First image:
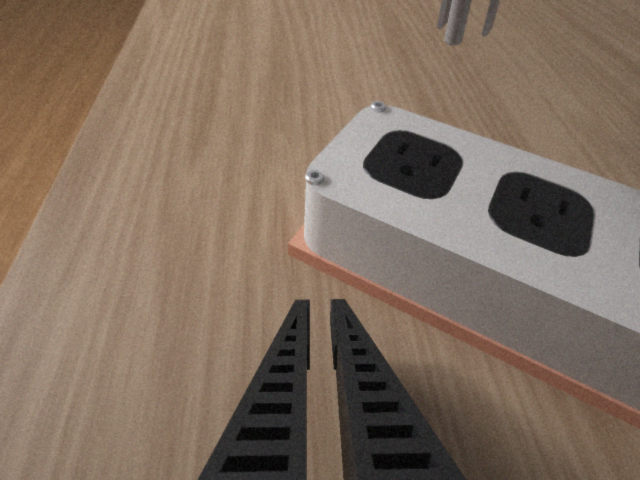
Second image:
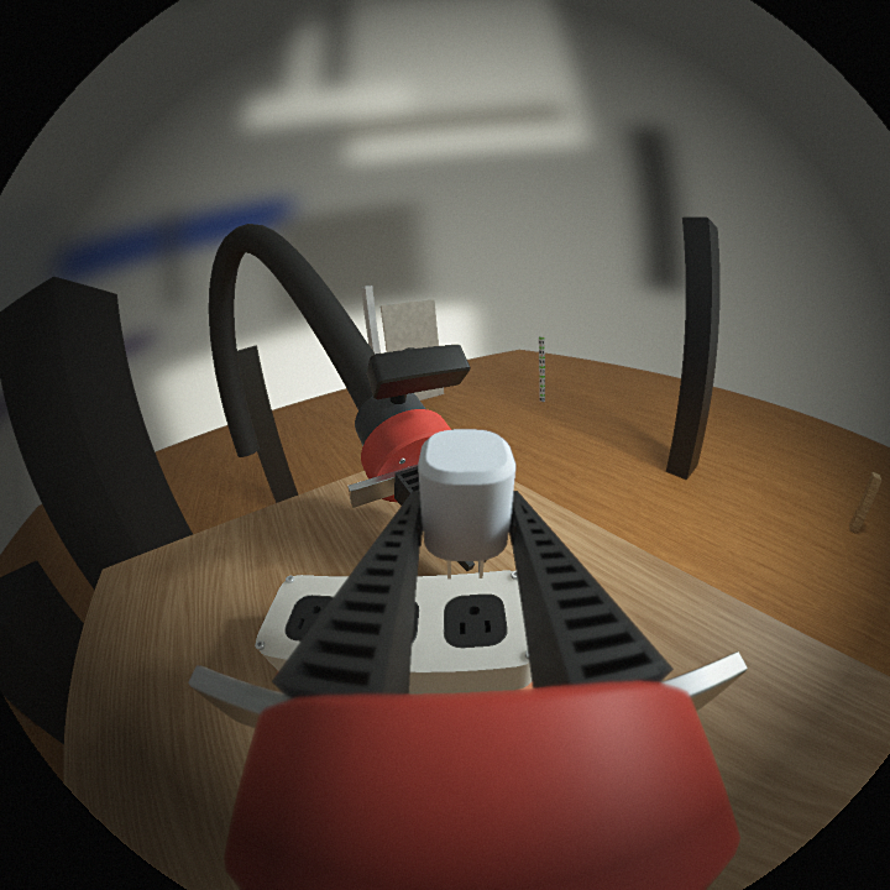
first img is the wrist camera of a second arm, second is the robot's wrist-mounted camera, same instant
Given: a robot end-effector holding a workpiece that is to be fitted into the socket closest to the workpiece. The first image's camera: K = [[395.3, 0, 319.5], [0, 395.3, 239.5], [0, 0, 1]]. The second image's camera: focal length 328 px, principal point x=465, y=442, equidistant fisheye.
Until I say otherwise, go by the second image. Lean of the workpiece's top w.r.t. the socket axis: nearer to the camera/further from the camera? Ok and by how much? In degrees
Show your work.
If it were straight, the workpiece would be seen about 44° from end-on
It's seen about 43° from end-on
Its top leans 44 - 43 = 1° nearer to the camera, so its lower end points further from the camera
Answer: 1° nearer

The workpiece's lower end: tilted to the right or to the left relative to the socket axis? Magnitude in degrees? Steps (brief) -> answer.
Lower end at x=464, y=565
50 mm back along its center line: x=466, y=461
If it were straight, that would be at x=452, y=461
The difference has a component of 13.5 px to the right
At about 2.95 px/mm, that's 13.5 / 2.95 = 4.6 mm
Its top leans asin(4.6 / 50) = 5° that way, so its lower end points to the left
Answer: 5° left

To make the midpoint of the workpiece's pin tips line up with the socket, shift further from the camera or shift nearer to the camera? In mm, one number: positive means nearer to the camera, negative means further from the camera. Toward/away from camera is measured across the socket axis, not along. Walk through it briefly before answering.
The second image: lower end at x=464, y=565, socket at x=474, y=619
The first image: lower end at x=458, y=35, socket at x=414, y=161
Let g be the gap along the axis, d the offset away from the second image's camera, and s the offset to the right in the second image
s ≈ -1.7 mm
In the second image it looks 23.7 mm out along the axis: 0.57 g + 0.82 d + 0.01 s = 23.7
In the first image it looks 36.2 mm out along the axis: 0.8 g - 0.59 d + 0.08 s = 36.2
Solving: g = 44.1 mm, d = -1.8 mm
Answer: -1.8

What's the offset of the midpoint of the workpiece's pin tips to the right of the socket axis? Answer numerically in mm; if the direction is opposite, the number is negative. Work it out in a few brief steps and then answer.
Lower end at x=464, y=565, socket at x=474, y=619
Gap along the axis ≈ 44.1 mm
Pushed straight in, it lands at x=471, y=622
Its miss has a component of 3.2 px to the left
Scale that way ≈ 1.95 px/mm
Offset = 3.2 / 1.95 = 1.6 mm
Answer: -1.6

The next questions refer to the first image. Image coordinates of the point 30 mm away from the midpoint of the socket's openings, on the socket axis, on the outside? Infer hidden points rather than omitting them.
x=437, y=83

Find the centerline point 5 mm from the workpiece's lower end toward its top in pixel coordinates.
x=463, y=15

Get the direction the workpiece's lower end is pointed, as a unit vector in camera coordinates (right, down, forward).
[0.02, 0.69, 0.73]

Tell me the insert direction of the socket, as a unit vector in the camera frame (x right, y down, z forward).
[-0.06, 0.64, 0.76]

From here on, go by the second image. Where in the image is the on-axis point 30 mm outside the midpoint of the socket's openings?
x=470, y=583

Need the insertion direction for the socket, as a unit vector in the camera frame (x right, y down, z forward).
[0.08, 0.91, 0.42]

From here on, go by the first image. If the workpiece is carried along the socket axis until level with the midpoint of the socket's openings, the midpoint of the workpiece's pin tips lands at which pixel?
x=419, y=161
